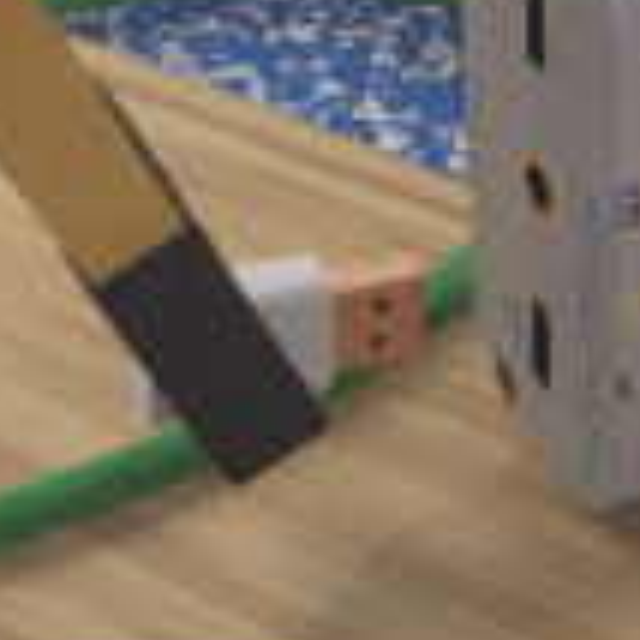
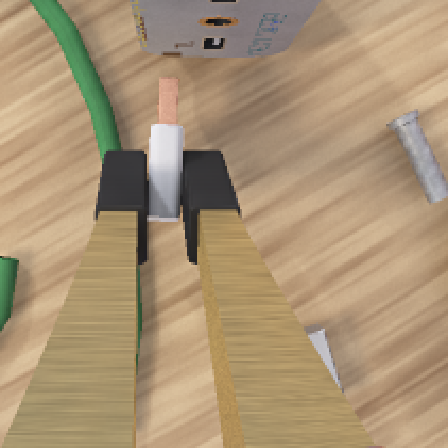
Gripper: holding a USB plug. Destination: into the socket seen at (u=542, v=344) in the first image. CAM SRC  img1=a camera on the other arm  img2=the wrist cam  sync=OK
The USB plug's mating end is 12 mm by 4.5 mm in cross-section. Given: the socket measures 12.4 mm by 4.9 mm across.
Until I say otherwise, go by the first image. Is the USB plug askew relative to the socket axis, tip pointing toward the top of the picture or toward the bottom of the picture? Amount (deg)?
down, 5.1°

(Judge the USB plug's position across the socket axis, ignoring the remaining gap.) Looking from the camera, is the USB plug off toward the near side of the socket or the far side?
Far side

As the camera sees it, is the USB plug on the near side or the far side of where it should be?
the far side

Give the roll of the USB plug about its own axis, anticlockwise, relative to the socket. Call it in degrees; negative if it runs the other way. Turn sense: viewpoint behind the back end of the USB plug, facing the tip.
-2.7
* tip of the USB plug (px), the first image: (418,303)
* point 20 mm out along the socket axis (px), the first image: (384,393)
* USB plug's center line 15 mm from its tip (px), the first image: (297,327)
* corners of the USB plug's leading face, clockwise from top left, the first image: (413,251), (428,273), (422,354), (408,331)
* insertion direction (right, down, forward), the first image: [0.89, -0.29, 0.36]
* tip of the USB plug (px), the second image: (168,83)
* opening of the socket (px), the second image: (213,43)
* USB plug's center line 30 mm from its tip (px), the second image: (163,203)
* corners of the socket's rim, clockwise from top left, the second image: (204,38), (224,38), (221,49), (203,48)
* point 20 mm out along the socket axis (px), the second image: (213,121)
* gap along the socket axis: 10.6 mm
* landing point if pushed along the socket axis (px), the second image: (169,41)
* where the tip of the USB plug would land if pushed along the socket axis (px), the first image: (499,278)

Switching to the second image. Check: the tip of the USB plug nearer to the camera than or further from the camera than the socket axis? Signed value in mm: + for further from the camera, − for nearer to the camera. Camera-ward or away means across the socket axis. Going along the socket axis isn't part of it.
-2.2
